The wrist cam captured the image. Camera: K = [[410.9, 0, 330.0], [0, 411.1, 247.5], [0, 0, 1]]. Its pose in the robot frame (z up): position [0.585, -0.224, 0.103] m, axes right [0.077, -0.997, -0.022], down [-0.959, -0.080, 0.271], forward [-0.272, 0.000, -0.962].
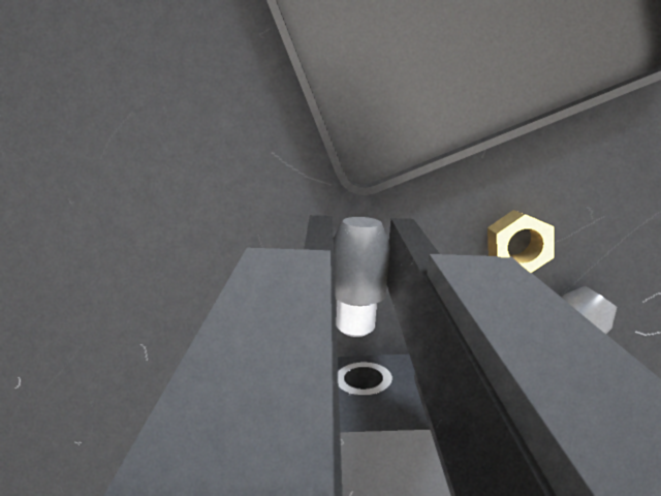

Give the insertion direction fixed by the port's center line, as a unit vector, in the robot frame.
[-0.99, -0.13, 0.00]
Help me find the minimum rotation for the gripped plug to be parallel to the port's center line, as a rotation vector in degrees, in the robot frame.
[0, 3, 5]
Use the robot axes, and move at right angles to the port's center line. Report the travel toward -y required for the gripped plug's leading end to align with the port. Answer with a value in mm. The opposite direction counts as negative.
+2
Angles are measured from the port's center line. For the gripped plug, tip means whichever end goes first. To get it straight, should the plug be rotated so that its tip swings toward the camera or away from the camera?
Toward the camera
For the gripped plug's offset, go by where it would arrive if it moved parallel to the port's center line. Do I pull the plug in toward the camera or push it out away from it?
Pull it in toward the camera, 1 mm.
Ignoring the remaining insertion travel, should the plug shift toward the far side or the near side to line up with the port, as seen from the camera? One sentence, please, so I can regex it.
It should shift toward the near side.
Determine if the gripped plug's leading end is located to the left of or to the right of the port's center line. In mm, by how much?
2 mm left
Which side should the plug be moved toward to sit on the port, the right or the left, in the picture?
right
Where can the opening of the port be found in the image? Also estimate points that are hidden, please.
(363,377)
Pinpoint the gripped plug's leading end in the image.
(355,329)
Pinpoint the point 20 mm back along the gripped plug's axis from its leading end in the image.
(358,275)
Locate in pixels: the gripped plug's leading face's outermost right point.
(368,330)
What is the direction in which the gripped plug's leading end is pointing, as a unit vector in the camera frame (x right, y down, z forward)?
[-0.04, 0.94, 0.33]
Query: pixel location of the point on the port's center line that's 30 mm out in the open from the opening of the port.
(360,297)
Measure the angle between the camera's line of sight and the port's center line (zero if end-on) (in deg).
57
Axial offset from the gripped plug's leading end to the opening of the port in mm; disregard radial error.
18 mm
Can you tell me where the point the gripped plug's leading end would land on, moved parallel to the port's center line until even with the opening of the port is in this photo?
(357,375)
